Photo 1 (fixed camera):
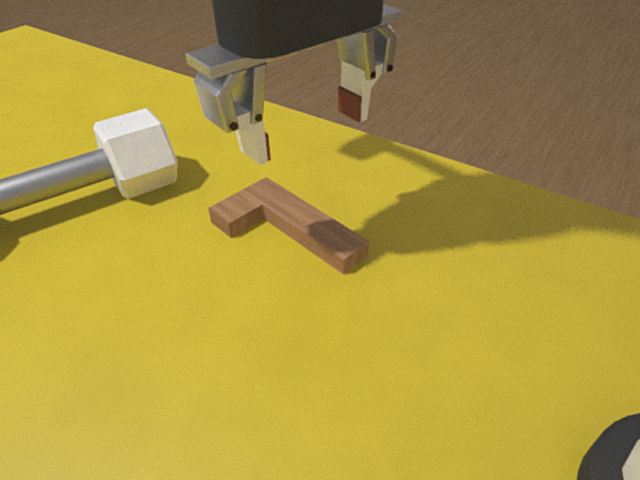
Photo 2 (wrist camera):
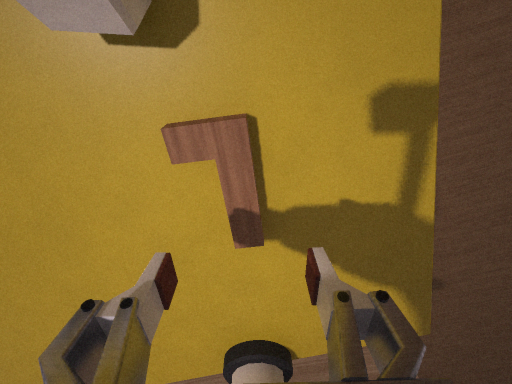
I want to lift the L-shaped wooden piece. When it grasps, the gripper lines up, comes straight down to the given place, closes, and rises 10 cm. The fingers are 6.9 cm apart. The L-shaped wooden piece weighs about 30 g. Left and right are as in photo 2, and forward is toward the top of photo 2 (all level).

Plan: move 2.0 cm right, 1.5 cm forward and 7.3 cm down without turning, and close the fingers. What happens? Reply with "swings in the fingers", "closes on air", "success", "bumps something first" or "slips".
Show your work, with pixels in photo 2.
Open fingertips: (224, 179) and (315, 176)
Their height above the table: 0.8 cm
Way in: a finger hits the L-shaped wooden piece at (223, 195).
Answer: bumps something first

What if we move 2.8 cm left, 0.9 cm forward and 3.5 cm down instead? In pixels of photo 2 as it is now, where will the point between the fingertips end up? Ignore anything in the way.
(198, 212)

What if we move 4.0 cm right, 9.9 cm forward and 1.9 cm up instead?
(380, 39)
